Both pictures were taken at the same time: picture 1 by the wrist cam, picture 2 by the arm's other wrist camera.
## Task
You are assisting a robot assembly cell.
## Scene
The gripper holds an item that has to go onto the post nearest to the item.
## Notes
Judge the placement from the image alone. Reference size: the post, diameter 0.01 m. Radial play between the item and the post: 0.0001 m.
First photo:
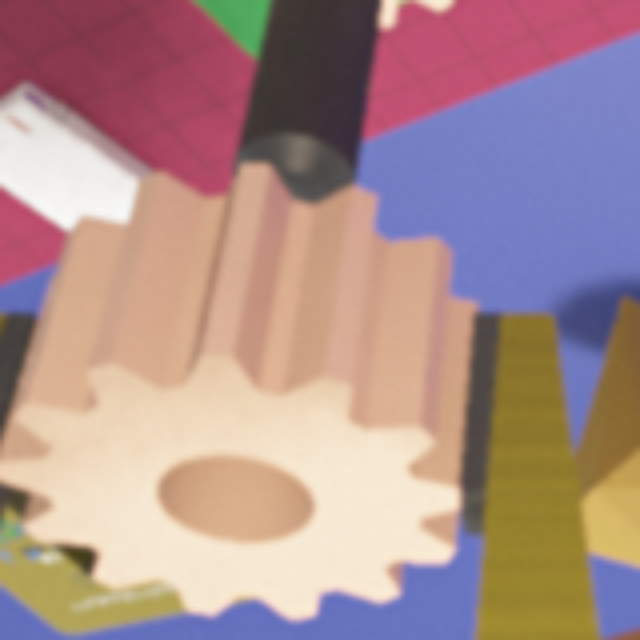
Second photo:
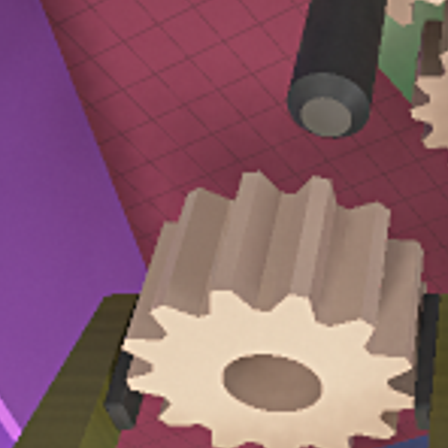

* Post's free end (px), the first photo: (291, 196)
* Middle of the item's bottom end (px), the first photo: (270, 314)
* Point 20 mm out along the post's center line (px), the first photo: (254, 391)
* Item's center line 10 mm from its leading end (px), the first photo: (249, 427)
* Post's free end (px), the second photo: (326, 117)
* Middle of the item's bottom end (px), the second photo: (296, 269)
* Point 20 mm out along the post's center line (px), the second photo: (302, 238)
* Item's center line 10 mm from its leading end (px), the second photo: (281, 339)
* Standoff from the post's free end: 18 mm
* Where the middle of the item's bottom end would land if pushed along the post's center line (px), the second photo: (317, 159)
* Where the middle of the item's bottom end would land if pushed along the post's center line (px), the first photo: (303, 135)
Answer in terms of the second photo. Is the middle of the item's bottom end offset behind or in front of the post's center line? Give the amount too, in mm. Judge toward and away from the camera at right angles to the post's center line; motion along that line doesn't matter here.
7 mm behind
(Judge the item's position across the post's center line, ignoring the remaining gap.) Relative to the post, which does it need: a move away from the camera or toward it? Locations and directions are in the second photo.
toward
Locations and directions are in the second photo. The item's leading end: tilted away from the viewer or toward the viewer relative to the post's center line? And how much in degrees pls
0 degrees
